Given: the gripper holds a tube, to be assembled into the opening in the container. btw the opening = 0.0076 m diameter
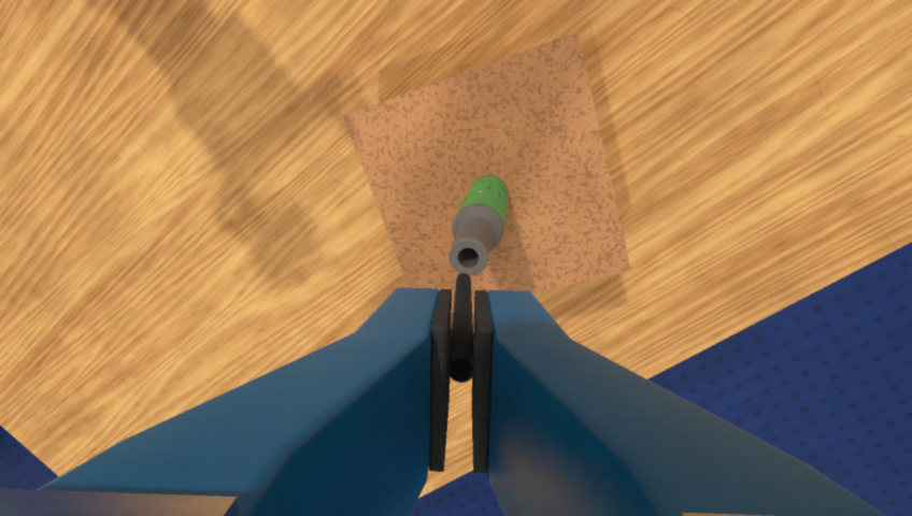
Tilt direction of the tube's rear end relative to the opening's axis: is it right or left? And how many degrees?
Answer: 3° right
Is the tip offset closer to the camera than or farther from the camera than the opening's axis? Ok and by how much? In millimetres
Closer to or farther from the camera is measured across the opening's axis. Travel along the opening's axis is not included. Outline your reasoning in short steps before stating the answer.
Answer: Tip at [463, 280], opening at [468, 257]
Gap along the axis ≈ 14.7 mm
Pushed straight in, it lands at [468, 264]
Its miss has a component of 6.4 px farther from the camera
Scale that way ≈ 2.61 px/mm
Offset = 6.4 / 2.61 = 2.5 mm
Final answer: 2.5 mm farther
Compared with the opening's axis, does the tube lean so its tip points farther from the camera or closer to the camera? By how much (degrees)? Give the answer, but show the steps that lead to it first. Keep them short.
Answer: Tip at [463, 280]
50 mm back along its center line: [462, 328]
If it were straight, that would be at [437, 362]
The difference has a component of 37.4 px closer to the camera
At about 3.85 px/mm, that's 37.4 / 3.85 = 9.7 mm
Its rear end leans asin(9.7 / 50) = 11° that way, so its tip points farther from the camera
Final answer: 11° farther
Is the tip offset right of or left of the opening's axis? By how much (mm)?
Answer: 0.8 mm right
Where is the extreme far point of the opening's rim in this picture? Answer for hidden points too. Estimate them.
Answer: [465, 267]
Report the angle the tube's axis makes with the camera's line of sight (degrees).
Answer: 13
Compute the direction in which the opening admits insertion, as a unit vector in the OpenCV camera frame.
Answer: [0.13, -0.33, 0.93]
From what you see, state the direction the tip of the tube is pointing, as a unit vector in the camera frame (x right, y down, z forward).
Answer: [0.02, -0.17, 0.99]
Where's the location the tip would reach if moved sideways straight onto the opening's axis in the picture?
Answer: [463, 272]
